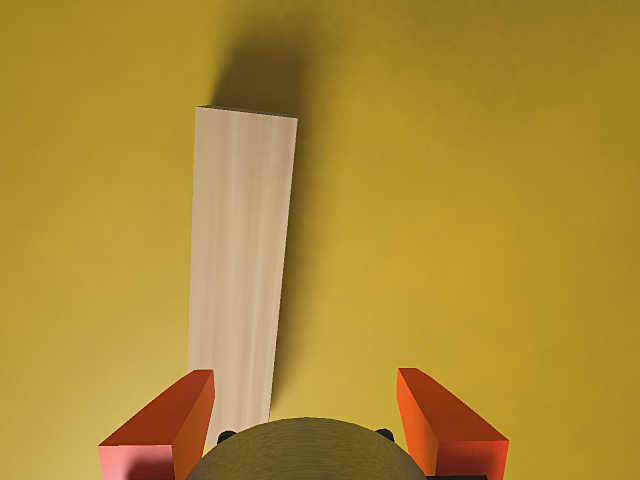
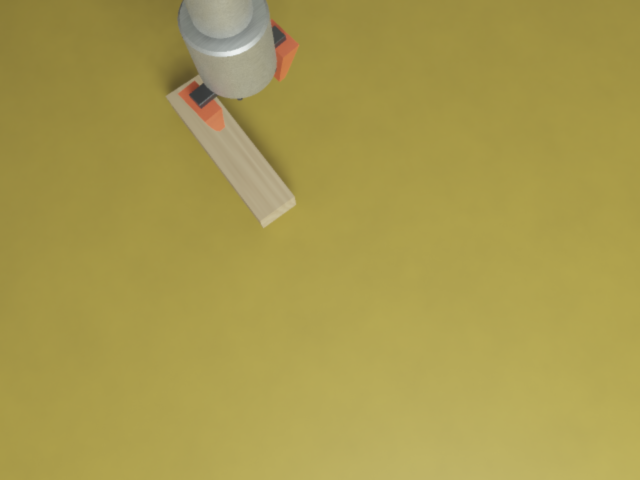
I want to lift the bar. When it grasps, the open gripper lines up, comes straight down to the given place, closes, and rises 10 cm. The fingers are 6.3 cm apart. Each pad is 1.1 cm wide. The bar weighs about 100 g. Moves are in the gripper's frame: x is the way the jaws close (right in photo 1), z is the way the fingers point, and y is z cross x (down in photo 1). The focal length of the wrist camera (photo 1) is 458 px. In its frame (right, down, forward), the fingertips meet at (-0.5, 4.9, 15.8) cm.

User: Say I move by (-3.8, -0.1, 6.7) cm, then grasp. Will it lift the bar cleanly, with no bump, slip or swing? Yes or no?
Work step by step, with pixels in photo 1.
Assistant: Open fingertips: (160, 297) and (291, 297)
Their height above the table: 1.3 cm
Way in: clear.
The fingers overlap it by 1.3 cm from their tips.
Width at the pads: 4.1 cm
Once gripped, the pads press on it about 5° from head-on.
Weight: about 100 g
Center of mass: (239, 287), 0.5 cm horizontally from the middle of where it's gripped
The pads can hold that.
Answer: Yes
